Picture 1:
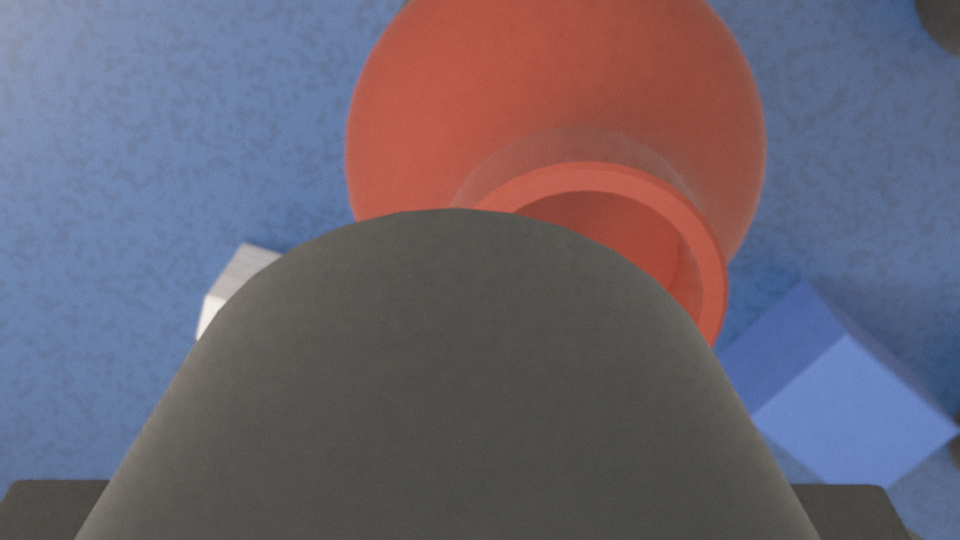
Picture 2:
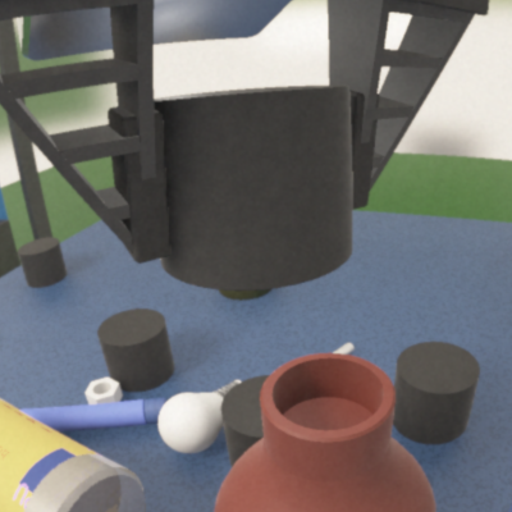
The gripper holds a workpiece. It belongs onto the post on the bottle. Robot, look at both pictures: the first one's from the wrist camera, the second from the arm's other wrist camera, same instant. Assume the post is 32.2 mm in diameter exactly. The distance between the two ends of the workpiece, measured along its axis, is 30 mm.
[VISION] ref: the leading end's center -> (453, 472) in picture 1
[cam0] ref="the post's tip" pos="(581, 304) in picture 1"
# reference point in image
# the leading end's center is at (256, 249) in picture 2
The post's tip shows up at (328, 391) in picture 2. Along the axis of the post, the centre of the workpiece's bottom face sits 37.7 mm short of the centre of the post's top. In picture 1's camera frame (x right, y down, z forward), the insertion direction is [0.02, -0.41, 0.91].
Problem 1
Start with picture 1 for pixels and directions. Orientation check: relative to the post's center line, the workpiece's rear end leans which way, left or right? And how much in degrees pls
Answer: 2 degrees right
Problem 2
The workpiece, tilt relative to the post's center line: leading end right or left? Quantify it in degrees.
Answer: 2 degrees left
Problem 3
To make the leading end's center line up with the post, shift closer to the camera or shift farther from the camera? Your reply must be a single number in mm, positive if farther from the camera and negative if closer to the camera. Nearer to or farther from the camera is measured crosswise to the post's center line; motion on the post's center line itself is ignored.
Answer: 7.7
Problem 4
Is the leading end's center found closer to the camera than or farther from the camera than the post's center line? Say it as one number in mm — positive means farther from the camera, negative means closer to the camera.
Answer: -7.7
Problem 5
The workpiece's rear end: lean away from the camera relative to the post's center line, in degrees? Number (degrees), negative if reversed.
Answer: -2
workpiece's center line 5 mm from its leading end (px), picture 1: (452, 522)
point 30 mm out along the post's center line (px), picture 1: (616, 480)
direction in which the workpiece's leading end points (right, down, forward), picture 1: [-0.02, -0.38, 0.92]
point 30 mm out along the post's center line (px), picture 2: (327, 277)
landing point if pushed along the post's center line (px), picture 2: (269, 398)
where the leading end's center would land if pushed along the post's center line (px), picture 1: (468, 249)
